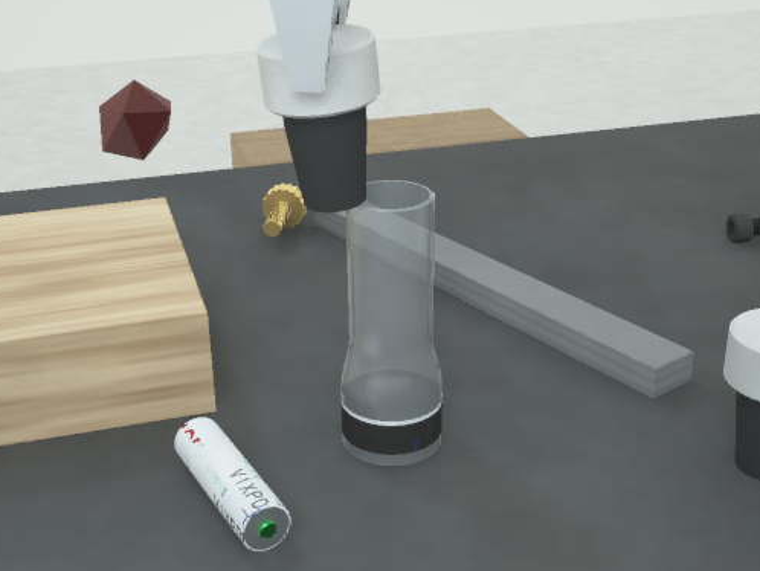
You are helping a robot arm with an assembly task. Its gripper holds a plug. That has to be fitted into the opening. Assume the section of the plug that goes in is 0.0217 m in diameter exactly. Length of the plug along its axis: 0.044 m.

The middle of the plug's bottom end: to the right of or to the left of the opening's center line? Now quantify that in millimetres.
Left, 15 mm

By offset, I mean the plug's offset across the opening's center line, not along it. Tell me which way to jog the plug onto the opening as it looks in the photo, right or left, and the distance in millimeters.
Right, 15 millimeters

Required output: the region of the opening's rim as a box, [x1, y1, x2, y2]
[350, 181, 429, 209]

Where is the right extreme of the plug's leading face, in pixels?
(366, 197)

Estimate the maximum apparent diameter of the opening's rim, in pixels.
79 px

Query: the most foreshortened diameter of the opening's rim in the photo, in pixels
28 px

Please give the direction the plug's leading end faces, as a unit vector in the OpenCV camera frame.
[0.10, 0.88, 0.46]

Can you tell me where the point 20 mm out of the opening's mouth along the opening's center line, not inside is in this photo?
(389, 124)

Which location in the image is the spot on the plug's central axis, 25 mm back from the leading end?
(324, 111)

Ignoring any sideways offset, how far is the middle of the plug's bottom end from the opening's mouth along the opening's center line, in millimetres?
1 mm

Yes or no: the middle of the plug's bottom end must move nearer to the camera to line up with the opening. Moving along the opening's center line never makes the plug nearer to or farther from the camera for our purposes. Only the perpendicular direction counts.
No

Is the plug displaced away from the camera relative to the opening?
No

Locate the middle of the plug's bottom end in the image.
(335, 200)

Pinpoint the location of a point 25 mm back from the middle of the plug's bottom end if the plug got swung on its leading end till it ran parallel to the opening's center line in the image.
(332, 110)

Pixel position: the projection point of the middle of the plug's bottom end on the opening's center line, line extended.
(390, 191)

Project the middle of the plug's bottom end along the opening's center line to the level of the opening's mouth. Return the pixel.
(335, 203)

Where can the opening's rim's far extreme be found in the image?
(389, 181)

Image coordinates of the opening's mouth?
(390, 194)
